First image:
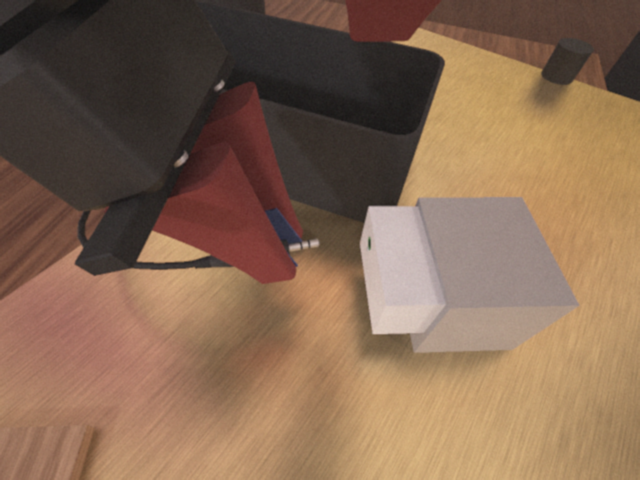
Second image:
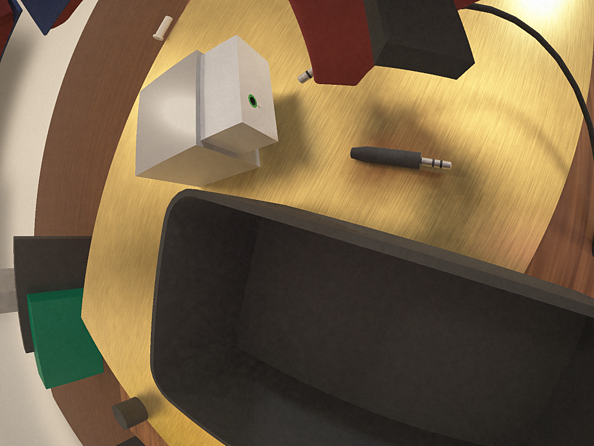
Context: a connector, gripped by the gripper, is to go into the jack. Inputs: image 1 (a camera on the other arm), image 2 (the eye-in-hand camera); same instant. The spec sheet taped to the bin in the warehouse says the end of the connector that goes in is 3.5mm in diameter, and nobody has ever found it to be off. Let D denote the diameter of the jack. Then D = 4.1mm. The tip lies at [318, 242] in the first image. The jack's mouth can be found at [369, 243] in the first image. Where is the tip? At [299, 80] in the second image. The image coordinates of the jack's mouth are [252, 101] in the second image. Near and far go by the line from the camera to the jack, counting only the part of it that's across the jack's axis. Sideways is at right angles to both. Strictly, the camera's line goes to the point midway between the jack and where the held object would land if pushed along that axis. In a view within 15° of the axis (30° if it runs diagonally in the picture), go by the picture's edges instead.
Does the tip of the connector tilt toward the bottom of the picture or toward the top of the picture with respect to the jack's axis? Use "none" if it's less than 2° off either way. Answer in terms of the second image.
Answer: Down
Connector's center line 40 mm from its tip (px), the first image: [225, 258]
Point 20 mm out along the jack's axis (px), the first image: [324, 243]
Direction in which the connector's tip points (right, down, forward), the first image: [0.95, -0.16, 0.27]
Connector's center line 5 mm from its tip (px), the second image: [309, 73]
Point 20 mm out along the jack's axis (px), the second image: [294, 84]
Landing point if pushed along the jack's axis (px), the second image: [251, 100]
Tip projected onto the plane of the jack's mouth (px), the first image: [369, 241]
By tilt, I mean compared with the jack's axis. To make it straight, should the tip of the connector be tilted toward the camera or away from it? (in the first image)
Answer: The tip should be tilted 13° toward the camera.
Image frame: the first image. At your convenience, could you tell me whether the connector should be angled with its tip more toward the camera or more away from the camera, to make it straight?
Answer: Toward
